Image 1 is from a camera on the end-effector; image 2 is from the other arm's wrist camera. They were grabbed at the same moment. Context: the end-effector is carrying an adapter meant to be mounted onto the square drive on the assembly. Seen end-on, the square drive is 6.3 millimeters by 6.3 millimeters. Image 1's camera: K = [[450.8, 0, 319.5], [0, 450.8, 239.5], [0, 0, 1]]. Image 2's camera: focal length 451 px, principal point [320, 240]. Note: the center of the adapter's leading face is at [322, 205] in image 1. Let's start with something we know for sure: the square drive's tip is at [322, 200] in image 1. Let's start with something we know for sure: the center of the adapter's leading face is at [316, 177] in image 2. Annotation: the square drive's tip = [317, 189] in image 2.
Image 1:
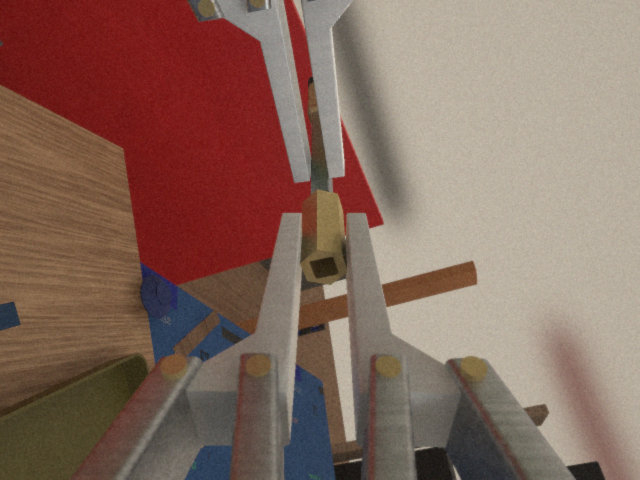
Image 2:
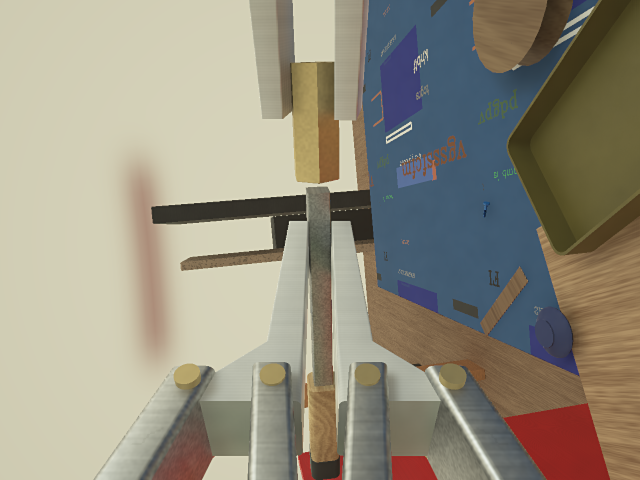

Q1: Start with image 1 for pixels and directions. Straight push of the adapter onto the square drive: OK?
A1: Yes. It's lined up and straight, so push it straight on.
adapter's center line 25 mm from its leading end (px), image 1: [323, 256]
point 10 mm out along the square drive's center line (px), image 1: [322, 217]
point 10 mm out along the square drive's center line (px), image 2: [316, 154]
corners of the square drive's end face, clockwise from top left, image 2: [305, 187], [327, 186], [330, 192], [307, 193]
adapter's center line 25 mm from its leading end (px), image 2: [314, 83]
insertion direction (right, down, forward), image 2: [0.02, 0.92, 0.39]
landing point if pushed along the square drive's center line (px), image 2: [317, 189]
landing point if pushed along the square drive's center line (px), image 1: [322, 199]

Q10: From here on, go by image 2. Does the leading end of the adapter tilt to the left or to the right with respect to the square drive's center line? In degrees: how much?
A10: 0°
